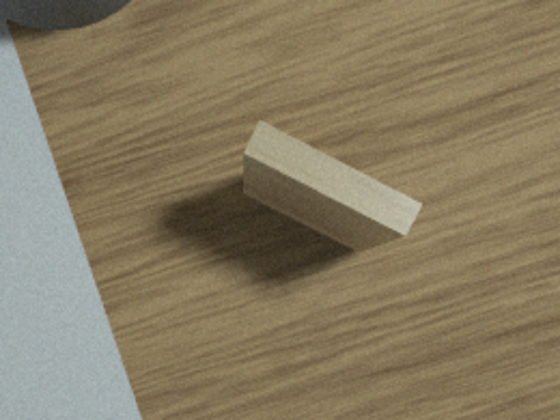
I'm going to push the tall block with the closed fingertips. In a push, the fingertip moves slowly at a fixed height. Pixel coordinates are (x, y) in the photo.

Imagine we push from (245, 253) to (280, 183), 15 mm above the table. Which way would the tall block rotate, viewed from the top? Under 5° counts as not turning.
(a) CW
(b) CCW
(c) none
a
